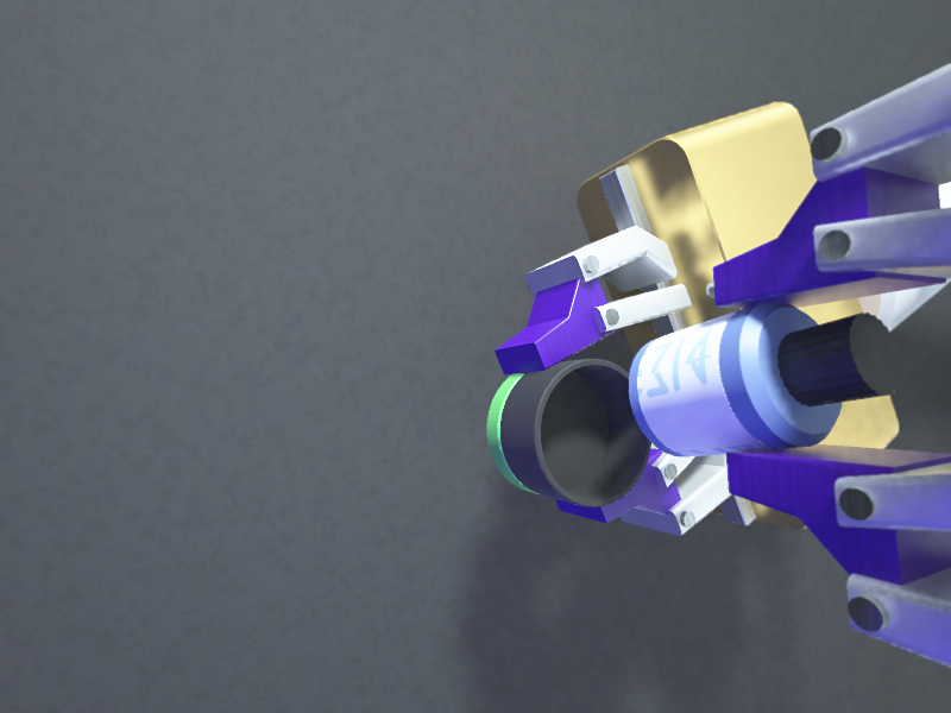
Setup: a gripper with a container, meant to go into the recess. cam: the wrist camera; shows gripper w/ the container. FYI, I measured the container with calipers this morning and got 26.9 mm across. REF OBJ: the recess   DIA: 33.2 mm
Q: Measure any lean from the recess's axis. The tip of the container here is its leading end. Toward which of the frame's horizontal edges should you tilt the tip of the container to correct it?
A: Toward the top edge
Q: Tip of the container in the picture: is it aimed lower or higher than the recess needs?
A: lower
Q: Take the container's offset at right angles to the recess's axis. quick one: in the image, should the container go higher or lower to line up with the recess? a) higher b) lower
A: b
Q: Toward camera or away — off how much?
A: 7.5 mm away from the camera.
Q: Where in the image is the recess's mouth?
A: [597, 432]
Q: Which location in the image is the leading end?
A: [668, 397]
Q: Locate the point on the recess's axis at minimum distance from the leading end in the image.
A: [643, 435]
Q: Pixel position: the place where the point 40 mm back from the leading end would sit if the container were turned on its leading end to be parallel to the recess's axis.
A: [857, 395]
